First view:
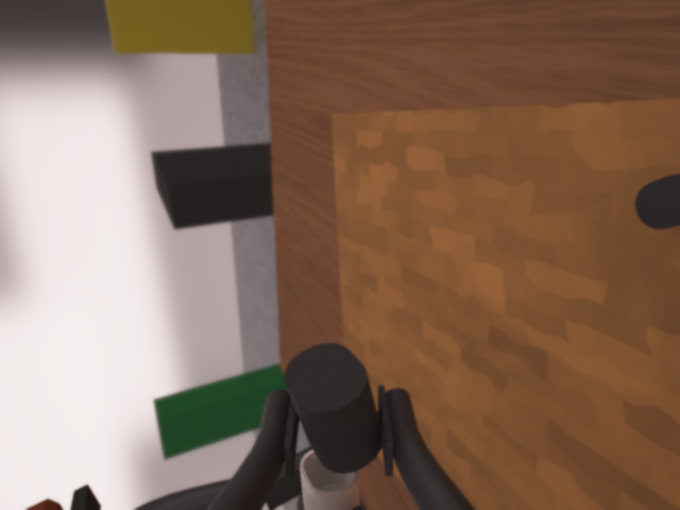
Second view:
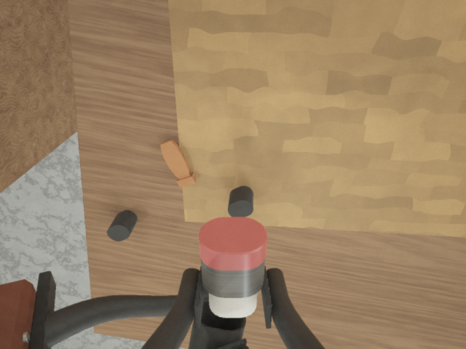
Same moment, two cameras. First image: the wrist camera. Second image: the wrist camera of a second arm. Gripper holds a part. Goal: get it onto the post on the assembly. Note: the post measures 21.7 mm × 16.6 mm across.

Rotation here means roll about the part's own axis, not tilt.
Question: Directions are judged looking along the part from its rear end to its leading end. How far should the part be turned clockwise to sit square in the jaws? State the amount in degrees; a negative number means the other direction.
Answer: +28.8
